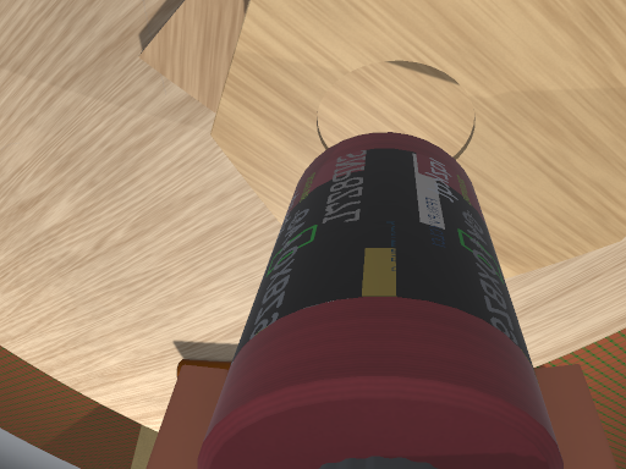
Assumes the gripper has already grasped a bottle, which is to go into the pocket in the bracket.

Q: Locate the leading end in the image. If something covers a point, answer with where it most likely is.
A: (384, 217)

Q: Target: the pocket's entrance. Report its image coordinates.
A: (396, 126)

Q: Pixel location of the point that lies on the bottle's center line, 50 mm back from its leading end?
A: (383, 320)

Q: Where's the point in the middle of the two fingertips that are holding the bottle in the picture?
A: (381, 395)

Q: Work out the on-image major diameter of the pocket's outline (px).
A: 158 px

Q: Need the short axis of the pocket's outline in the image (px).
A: 120 px

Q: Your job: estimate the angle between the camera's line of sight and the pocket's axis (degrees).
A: 40.3 degrees

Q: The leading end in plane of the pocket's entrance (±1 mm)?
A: No

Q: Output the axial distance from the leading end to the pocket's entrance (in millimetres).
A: 47 mm

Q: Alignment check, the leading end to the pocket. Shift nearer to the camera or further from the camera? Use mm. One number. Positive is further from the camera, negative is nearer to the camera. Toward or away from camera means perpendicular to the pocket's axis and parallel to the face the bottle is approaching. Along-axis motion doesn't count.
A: 6

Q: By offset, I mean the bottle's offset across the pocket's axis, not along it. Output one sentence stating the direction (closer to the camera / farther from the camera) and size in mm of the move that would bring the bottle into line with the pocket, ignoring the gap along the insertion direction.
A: Move it 6 mm farther from the camera.

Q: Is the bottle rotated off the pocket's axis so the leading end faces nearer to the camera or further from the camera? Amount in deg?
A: Further, 22.6 degrees

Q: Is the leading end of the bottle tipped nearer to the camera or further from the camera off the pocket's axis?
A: Further
